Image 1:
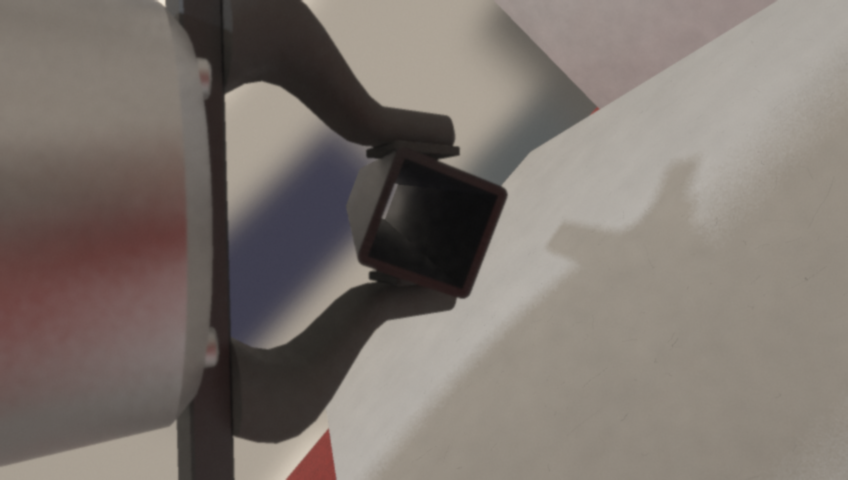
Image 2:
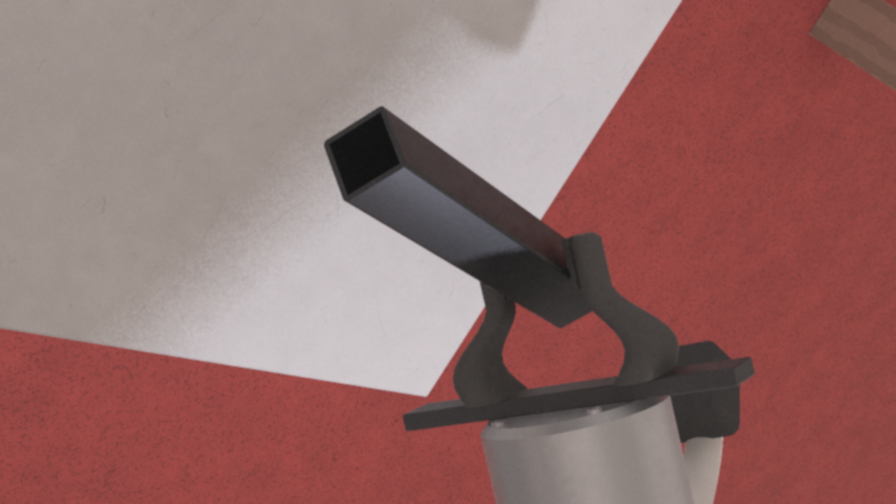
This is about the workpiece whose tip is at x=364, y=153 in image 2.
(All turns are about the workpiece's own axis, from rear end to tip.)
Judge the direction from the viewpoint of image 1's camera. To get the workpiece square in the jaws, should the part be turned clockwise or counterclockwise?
Counterclockwise
